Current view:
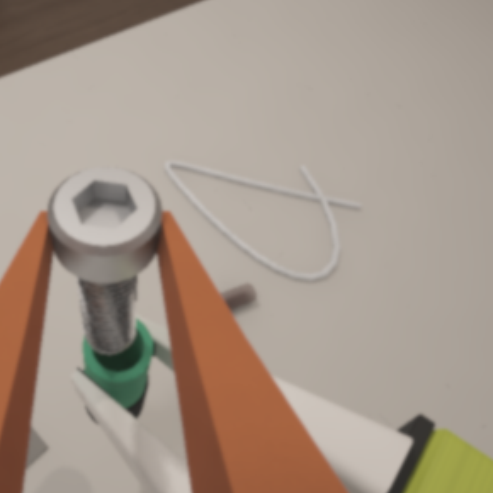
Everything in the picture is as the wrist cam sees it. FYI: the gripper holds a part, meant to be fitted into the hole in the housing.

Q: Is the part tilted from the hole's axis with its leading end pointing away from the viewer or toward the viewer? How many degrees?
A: 4 degrees toward
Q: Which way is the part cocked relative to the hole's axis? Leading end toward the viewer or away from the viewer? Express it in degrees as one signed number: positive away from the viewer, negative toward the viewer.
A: -4
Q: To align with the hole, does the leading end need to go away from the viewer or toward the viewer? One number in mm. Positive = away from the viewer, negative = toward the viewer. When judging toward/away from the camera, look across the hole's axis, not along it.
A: -0.9
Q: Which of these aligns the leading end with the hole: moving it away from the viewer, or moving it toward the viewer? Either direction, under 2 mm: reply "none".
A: none
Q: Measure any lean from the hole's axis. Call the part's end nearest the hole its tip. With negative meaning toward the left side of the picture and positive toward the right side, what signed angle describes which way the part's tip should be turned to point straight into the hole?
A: -2°
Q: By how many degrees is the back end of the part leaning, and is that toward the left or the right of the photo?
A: 2°, toward the left.
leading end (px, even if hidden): [109, 330]
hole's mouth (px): [117, 345]
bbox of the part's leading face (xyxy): [85, 309, 133, 353]
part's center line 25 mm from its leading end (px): [108, 297]
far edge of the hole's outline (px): [119, 320]
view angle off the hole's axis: 20 degrees
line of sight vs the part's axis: 26 degrees
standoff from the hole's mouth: 12.6 mm
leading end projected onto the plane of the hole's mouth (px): [109, 342]
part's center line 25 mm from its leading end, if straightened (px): [110, 302]
